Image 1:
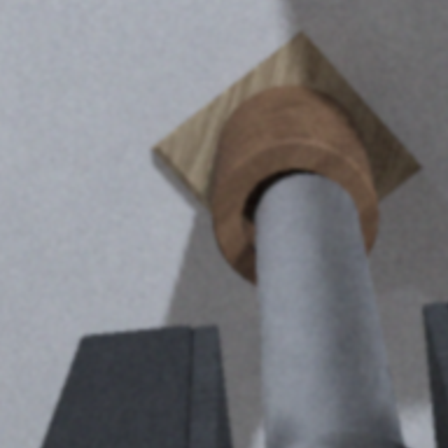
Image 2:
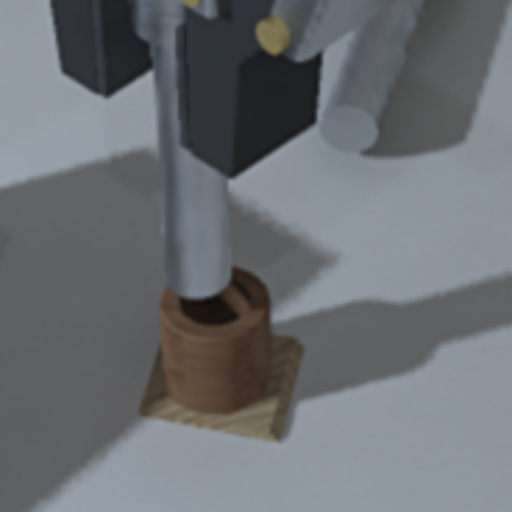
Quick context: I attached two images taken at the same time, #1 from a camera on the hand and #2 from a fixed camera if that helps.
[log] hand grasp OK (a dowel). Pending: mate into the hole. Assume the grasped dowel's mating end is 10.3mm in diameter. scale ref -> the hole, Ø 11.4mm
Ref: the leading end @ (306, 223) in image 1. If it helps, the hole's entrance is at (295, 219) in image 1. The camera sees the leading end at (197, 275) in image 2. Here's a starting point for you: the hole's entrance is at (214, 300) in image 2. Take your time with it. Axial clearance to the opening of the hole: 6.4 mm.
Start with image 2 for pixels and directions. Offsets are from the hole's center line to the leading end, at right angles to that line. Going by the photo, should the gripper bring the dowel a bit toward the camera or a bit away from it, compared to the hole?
A bit away from the camera, 0.7 mm.
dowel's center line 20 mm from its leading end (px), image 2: (193, 176)
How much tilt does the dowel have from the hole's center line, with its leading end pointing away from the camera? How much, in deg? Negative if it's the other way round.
-1
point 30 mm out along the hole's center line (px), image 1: (306, 368)
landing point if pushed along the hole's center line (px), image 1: (304, 197)
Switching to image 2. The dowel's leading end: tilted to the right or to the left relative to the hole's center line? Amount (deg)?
0°
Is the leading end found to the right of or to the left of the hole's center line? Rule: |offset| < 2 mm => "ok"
left
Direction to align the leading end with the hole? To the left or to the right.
right
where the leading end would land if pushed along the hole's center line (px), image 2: (198, 304)
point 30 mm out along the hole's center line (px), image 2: (210, 154)
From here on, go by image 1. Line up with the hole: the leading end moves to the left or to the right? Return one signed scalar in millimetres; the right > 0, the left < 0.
-1.1
